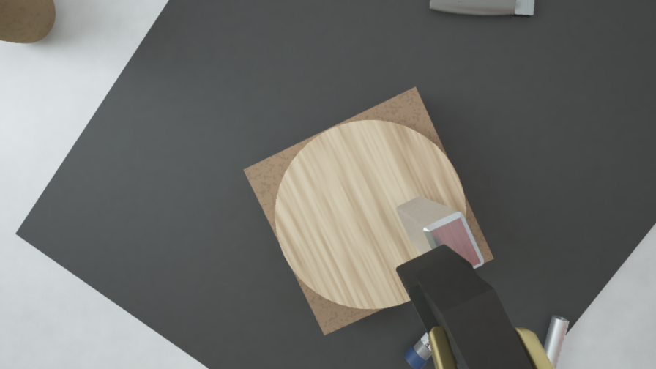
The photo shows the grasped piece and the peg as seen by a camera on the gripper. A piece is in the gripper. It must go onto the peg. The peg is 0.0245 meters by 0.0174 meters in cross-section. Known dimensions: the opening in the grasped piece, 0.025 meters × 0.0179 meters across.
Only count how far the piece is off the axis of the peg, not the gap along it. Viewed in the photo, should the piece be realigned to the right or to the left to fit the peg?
Right
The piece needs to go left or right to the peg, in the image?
Right
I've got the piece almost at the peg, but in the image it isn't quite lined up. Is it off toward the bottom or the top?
bottom
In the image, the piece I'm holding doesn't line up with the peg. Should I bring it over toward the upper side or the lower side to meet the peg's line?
upper
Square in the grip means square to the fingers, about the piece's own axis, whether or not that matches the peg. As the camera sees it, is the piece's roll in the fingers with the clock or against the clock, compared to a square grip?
against the clock
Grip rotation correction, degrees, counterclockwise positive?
-27°
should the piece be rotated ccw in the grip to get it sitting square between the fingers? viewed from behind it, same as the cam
no
